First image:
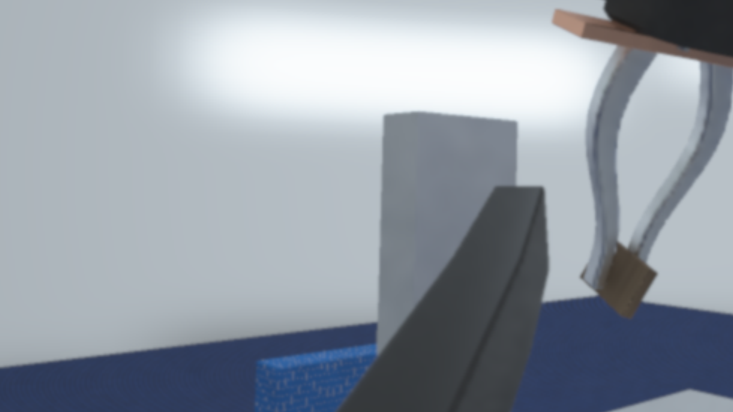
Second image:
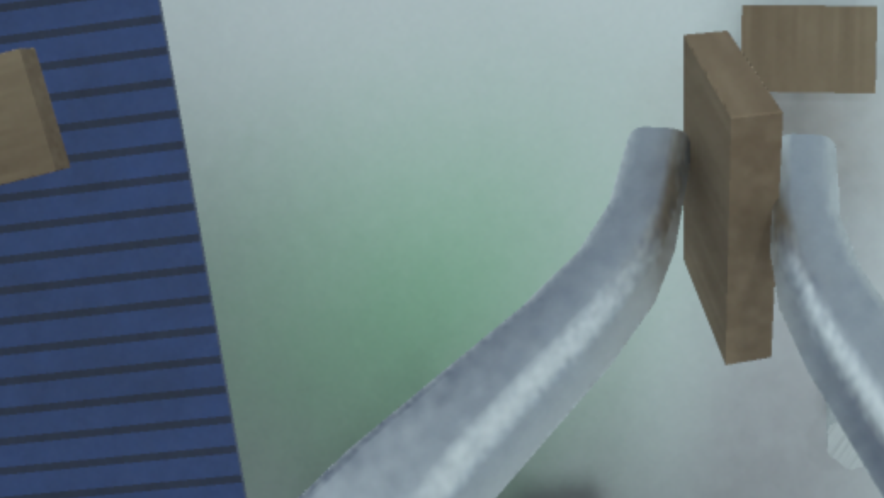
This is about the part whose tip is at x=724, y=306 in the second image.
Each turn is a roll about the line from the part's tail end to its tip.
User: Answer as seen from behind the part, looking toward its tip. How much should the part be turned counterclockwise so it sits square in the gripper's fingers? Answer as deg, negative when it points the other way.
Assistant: -18.9
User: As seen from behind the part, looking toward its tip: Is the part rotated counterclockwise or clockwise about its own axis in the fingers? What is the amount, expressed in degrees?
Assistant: counterclockwise, 18.9 deg
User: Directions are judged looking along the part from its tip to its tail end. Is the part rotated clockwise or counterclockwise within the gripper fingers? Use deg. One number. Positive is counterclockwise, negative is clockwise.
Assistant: -18.9
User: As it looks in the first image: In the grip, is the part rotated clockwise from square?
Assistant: yes
